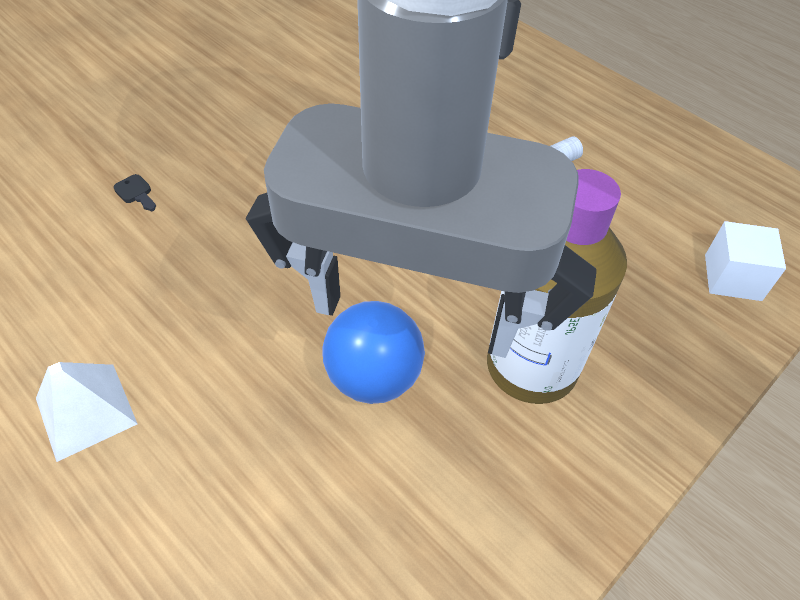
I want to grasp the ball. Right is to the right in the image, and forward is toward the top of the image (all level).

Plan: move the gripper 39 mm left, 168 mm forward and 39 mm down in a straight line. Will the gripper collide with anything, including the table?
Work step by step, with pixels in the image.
Path of the gripper's tip: (412, 324) to (350, 151)
Height above the table: 103 mm to 64 mm
Nothing is in the way.
Answer: No.
